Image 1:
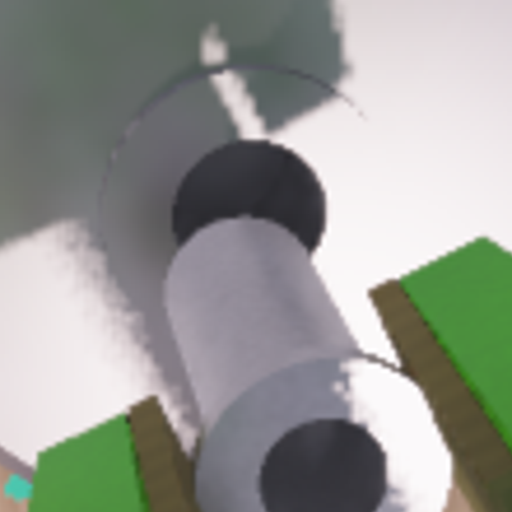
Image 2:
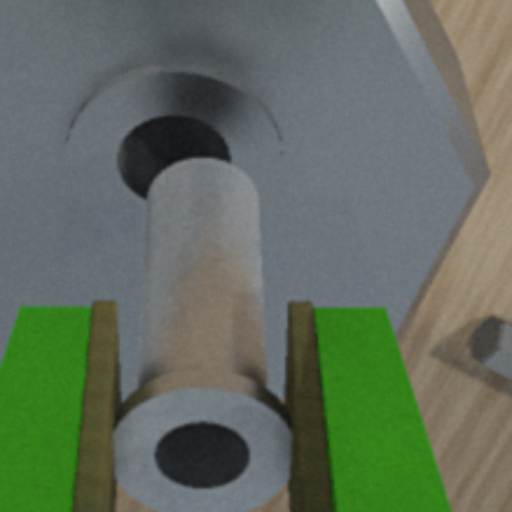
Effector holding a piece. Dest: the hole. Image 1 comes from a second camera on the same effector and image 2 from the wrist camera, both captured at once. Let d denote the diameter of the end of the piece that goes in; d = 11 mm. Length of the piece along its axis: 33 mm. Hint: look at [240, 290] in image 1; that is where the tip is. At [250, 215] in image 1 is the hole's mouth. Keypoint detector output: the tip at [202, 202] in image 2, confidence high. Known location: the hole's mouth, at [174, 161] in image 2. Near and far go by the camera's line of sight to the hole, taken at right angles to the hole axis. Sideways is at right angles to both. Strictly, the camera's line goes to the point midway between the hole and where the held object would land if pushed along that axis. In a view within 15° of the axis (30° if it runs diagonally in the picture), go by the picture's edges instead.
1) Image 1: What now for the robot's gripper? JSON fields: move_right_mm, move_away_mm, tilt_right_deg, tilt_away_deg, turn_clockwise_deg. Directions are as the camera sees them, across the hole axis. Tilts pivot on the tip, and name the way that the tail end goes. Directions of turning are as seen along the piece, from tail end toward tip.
{"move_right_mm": 3.0, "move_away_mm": -1.7, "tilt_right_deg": 0, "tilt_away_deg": -1, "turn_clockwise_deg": 0}
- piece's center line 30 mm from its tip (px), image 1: [316, 460]
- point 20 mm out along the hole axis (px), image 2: [169, 291]
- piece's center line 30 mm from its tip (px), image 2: [202, 431]
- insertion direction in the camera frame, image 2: [0.01, -0.53, 0.85]
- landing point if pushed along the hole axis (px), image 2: [203, 148]
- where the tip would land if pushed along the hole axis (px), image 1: [224, 252]
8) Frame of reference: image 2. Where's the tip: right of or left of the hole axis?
right
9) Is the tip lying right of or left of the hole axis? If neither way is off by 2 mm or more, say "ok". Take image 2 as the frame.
right
